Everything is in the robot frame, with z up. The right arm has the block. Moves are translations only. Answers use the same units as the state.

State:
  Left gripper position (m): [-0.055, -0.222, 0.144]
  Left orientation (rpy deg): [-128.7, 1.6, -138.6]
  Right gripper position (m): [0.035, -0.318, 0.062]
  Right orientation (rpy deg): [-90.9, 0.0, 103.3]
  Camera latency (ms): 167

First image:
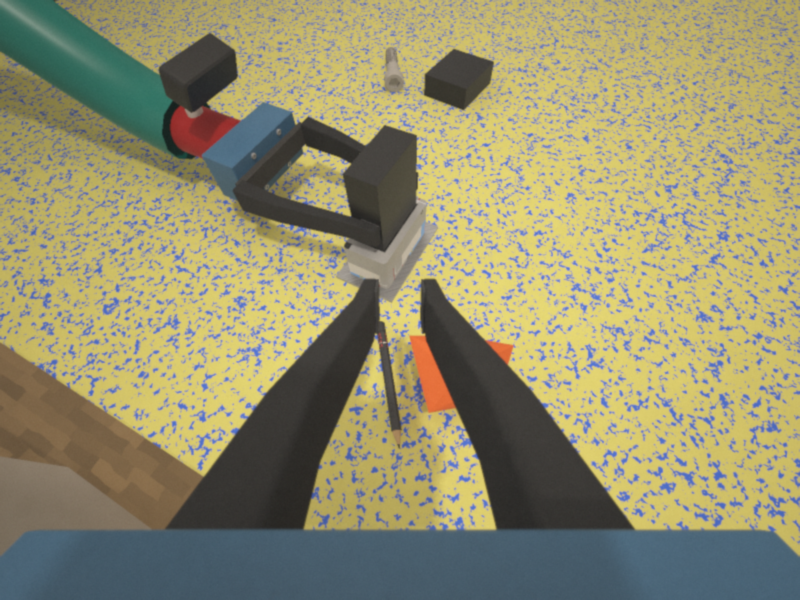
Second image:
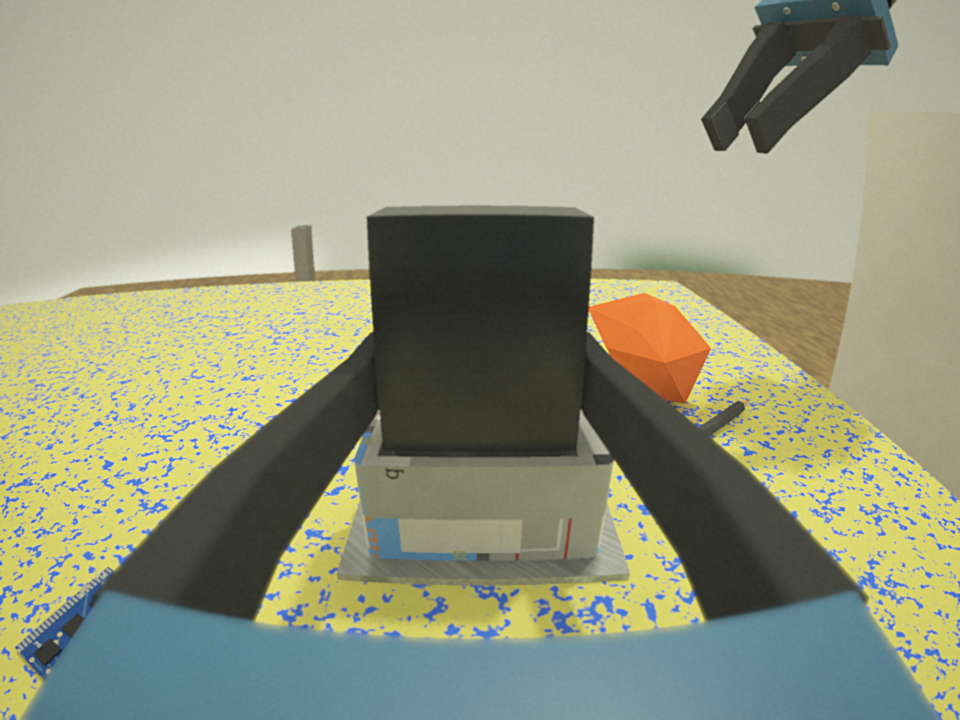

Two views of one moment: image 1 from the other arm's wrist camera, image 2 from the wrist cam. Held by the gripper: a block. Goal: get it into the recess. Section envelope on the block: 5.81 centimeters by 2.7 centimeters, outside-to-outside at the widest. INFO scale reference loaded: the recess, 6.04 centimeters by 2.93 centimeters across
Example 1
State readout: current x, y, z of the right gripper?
[0.035, -0.318, 0.062]
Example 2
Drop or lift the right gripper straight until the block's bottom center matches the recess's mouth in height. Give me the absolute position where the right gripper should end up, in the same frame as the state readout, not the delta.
[0.035, -0.318, 0.061]
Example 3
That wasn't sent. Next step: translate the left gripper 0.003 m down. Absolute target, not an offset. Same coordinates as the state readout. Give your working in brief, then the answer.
Now at [-0.055, -0.222, 0.144]
Move by [0.000, 0.000, -0.003]
x: -0.055 + 0.000 = -0.055
y: -0.222 + 0.000 = -0.222
z: 0.144 - 0.003 = 0.141
Final answer: [-0.055, -0.222, 0.141]
